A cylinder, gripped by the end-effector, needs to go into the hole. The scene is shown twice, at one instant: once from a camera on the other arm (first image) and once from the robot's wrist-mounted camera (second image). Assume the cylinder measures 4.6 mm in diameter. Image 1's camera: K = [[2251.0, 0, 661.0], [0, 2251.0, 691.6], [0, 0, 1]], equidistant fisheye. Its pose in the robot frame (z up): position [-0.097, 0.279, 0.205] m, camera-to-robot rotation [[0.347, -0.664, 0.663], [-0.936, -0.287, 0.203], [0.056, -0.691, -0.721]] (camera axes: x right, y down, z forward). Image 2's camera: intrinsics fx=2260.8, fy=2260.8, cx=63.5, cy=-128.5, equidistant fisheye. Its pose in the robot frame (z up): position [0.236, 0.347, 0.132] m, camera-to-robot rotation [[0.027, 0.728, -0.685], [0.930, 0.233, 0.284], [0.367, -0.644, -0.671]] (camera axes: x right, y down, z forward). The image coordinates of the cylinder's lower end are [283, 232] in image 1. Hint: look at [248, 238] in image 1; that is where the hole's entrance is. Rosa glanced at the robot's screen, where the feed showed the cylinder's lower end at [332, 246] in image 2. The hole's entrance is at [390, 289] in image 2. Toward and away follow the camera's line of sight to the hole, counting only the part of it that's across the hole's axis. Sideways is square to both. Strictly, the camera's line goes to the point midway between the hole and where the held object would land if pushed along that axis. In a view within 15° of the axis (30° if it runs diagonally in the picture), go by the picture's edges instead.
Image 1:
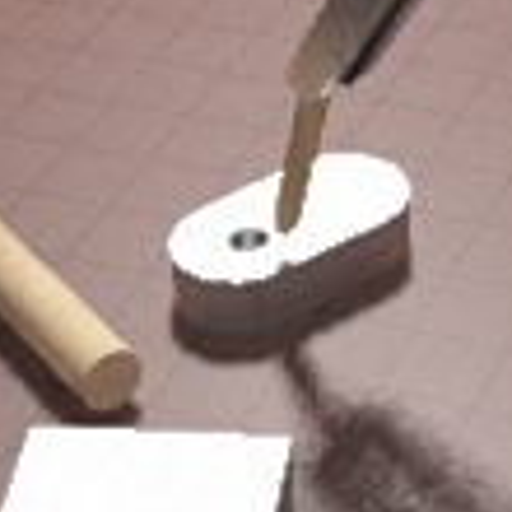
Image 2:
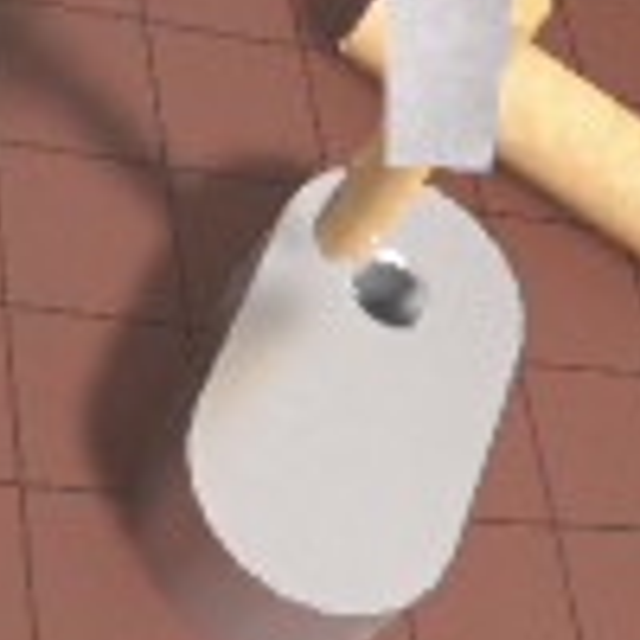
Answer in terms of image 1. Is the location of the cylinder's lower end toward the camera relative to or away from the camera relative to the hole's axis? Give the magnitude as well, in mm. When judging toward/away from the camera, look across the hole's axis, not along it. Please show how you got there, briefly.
Image 1: lower end at [283, 232], hole at [248, 238]
Image 2: lower end at [332, 246], hole at [390, 289]
Let g be the gap along the axis, d the offset away from image 1's camera, and s the offset to the right in image 1
s ≈ 5.3 mm
In image 1 it looks 0.5 mm out along the axis: 0.82 g + 0.57 d - 0.01 s = 0.5
In image 2 it looks -5.3 mm across the axis (right is positive): 0.94 d - 0.33 s = -5.3
Solving: g = 3.3 mm, d = -3.8 mm
Final answer: 3.8 mm toward
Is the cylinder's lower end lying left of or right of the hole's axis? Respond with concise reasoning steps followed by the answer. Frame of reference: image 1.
Lower end at [283, 232], hole at [248, 238]
Gap along the axis ≈ 3.2 mm
Pushed straight in, it lands at [284, 250]
Its miss has a component of 35.4 px right
Scale that way ≈ 6.63 px/mm
Offset = 35.4 / 6.63 = 5.3 mm
Final answer: Right
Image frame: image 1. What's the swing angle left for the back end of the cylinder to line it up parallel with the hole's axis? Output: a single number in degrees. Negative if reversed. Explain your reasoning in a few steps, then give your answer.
Lower end at [283, 232]
20 mm back along its center line: [310, 116]
If it were straight, that would be at [277, 119]
The difference has a component of 33.5 px right
At about 6.93 px/mm, that's 33.5 / 6.93 = 4.8 mm
Its back end leans asin(4.8 / 20) = 14° that way, so its lower end points left
Final answer: 14
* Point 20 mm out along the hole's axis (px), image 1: [240, 127]
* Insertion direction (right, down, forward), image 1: [-0.06, 0.69, 0.72]
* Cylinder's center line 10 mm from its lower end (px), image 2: [374, 188]
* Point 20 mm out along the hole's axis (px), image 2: [526, 138]
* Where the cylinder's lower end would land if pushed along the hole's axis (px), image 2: [313, 269]
